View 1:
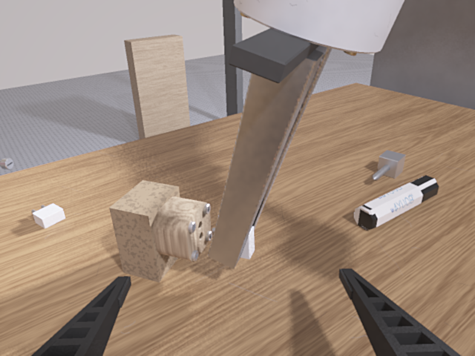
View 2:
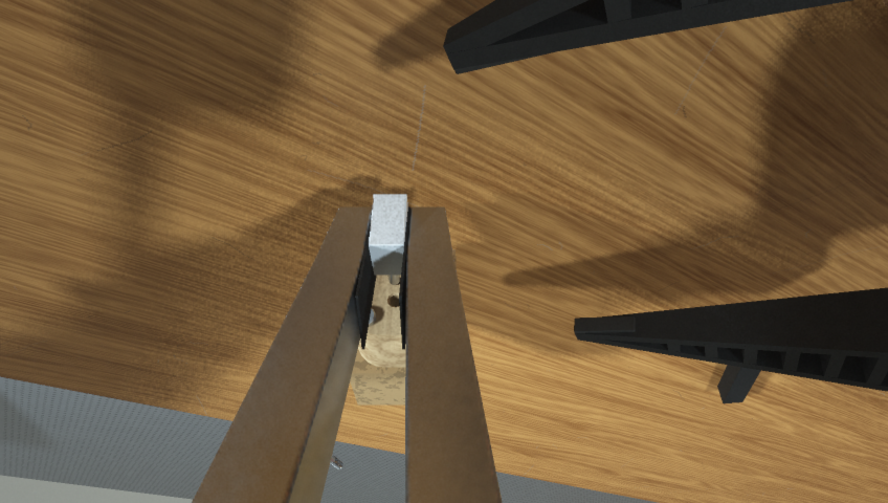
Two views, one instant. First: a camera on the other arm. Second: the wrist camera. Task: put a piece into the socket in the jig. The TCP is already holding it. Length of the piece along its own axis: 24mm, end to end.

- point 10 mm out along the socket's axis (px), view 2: [394, 270]
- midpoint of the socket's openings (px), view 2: [396, 288]
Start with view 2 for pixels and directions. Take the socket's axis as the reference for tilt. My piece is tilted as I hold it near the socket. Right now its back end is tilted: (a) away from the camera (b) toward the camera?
b
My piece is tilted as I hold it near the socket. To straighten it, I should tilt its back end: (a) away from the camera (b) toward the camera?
a
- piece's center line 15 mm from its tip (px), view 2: [391, 239]
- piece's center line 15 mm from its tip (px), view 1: [236, 240]
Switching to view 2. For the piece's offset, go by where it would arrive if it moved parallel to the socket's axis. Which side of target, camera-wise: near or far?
Far.
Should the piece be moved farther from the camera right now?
No
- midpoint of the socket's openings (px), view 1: [200, 230]
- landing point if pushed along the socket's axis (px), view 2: [397, 284]
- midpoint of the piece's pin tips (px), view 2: [395, 269]
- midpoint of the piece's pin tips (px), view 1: [213, 235]
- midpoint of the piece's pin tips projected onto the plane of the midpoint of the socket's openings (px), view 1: [200, 232]
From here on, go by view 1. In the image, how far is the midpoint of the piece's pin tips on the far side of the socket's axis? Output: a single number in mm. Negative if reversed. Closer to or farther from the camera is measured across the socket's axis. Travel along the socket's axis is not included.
1.0
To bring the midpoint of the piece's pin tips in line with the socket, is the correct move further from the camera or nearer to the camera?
nearer
